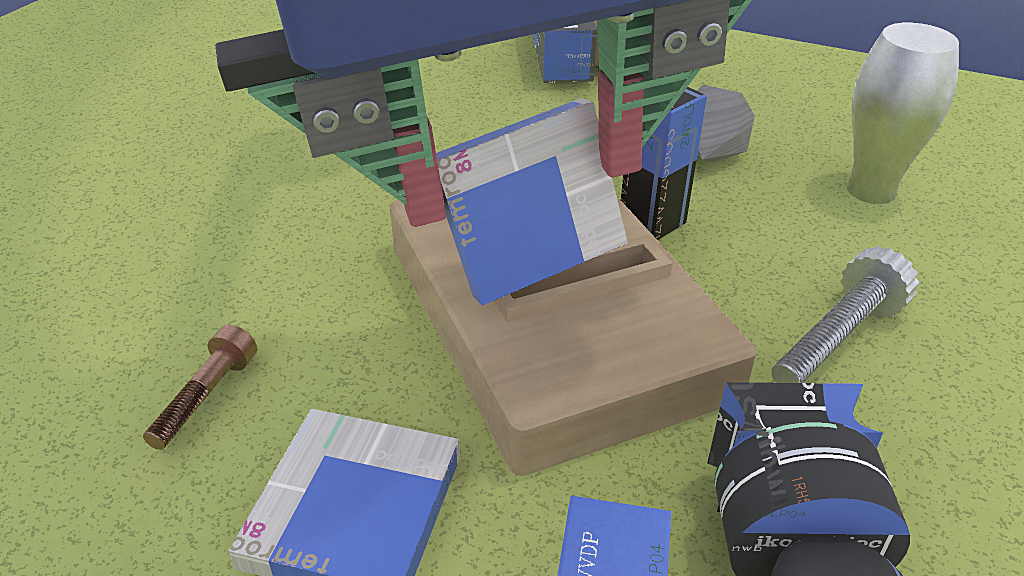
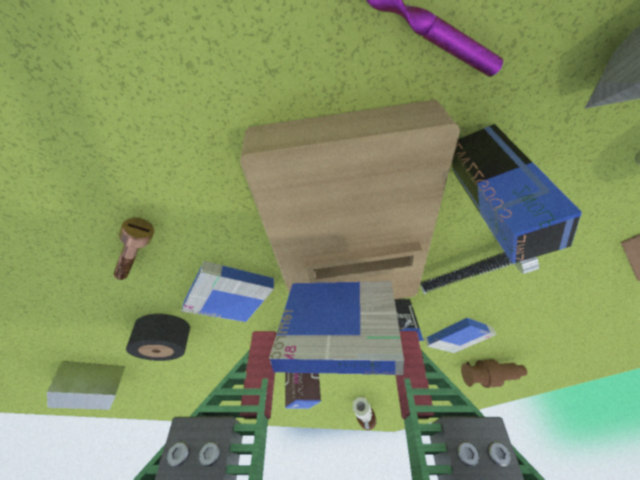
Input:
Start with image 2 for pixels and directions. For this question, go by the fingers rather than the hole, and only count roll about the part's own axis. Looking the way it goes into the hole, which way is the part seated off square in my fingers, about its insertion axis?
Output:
Counterclockwise

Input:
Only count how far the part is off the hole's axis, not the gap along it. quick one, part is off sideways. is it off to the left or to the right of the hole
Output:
to the left

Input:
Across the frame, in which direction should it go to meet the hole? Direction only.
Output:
right

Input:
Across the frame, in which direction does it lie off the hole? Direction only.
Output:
left

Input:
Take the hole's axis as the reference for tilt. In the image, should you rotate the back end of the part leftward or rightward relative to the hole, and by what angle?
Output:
Rightward, 7°

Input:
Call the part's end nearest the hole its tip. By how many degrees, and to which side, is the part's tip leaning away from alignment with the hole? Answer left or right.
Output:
7 degrees, right

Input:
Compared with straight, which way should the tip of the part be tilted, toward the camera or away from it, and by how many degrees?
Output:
Toward the camera, 21°

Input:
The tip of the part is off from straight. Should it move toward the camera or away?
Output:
toward

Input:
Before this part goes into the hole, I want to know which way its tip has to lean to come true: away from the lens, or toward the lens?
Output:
Toward the lens

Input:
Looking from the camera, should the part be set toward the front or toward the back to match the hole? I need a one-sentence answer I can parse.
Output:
It should be set toward the front.

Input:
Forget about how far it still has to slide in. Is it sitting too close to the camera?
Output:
No

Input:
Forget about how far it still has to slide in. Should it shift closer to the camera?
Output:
Yes
